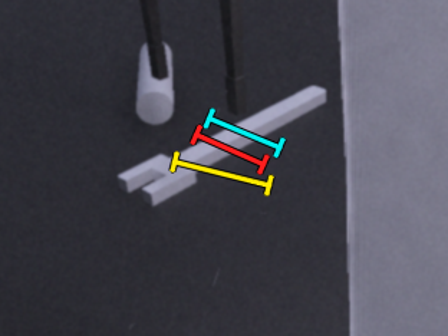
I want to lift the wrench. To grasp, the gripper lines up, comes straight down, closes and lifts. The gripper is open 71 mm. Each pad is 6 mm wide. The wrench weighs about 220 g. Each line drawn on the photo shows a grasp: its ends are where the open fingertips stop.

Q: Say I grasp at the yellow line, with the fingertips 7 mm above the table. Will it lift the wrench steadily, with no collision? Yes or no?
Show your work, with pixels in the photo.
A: Open fingertips: (174, 161) and (269, 185)
Way in: a finger hits the wrench at (159, 158).
Answer: No
